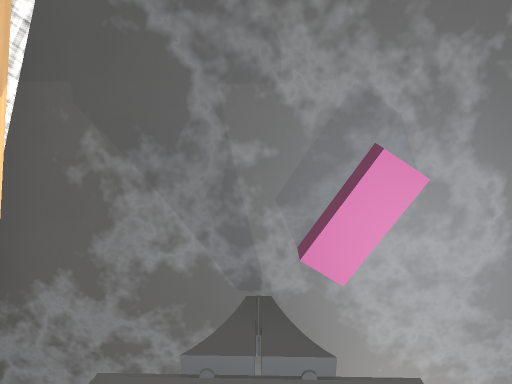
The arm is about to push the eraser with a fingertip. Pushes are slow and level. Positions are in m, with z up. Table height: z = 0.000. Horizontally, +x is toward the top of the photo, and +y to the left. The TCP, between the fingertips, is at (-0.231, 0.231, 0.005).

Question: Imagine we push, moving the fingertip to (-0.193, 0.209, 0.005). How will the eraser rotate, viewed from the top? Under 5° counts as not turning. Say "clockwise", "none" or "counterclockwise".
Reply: clockwise

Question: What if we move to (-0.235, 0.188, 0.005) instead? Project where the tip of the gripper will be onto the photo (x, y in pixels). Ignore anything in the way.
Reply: (348, 311)
